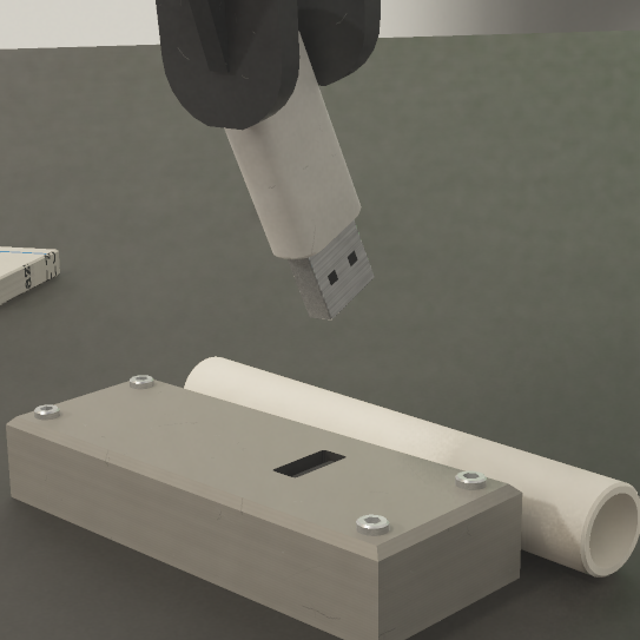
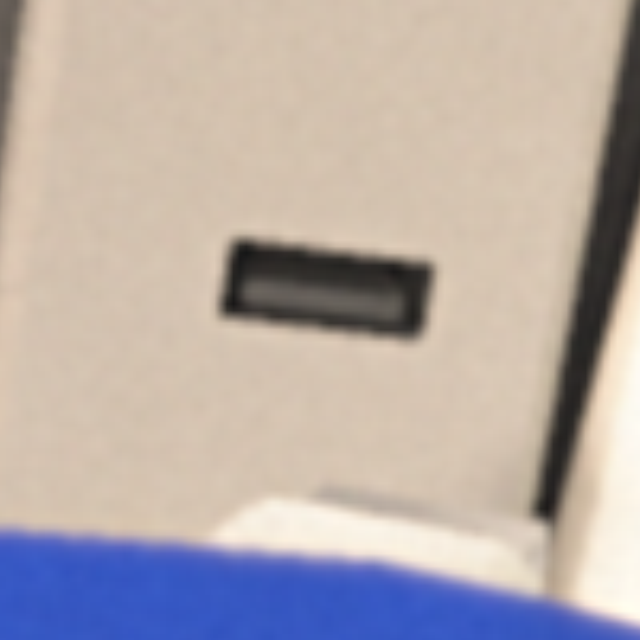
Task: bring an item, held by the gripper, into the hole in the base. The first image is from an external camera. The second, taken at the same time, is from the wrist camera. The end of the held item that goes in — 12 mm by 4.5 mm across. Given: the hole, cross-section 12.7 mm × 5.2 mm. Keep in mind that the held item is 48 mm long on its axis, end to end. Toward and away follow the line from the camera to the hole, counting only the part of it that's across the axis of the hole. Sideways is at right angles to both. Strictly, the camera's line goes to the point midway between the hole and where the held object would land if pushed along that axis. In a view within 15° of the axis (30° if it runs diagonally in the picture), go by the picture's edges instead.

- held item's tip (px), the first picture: (342, 298)
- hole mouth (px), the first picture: (309, 463)
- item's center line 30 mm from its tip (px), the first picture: (279, 128)
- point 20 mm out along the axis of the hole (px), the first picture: (308, 345)
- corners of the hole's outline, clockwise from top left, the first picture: (271, 470), (323, 449), (347, 456), (295, 478)
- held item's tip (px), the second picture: (431, 544)
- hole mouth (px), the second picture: (327, 290)
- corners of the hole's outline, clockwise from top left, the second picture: (229, 235), (438, 261), (423, 343), (215, 318)
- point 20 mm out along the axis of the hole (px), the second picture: (374, 399)
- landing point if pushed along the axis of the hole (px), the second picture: (357, 371)
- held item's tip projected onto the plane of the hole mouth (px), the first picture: (343, 466)
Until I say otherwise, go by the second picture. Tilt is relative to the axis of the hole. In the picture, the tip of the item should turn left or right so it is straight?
left
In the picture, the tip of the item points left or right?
right
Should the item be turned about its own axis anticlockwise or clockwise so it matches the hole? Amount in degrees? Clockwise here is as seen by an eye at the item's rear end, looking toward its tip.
clockwise, 2 degrees
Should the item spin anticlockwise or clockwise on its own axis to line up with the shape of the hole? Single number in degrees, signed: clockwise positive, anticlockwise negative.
2
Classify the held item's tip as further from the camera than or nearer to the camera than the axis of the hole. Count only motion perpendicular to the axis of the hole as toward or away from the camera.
further
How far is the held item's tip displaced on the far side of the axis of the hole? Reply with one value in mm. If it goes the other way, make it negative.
5.5
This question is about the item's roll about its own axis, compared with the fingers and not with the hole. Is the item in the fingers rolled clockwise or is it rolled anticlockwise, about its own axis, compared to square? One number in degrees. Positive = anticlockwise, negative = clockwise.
-8
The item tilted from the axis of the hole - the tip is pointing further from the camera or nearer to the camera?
further
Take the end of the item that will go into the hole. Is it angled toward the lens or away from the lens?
Away from the lens
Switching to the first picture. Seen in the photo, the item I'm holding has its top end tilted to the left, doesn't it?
Yes
